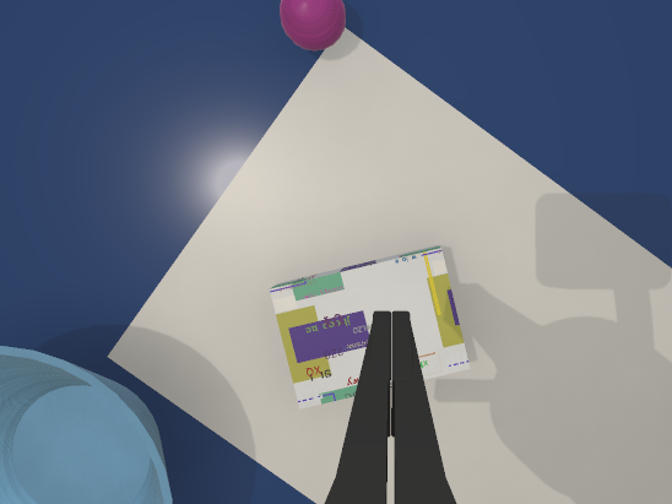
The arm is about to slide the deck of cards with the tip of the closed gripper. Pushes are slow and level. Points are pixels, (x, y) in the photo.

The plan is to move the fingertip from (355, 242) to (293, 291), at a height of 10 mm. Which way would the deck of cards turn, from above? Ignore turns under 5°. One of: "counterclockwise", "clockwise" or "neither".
counterclockwise
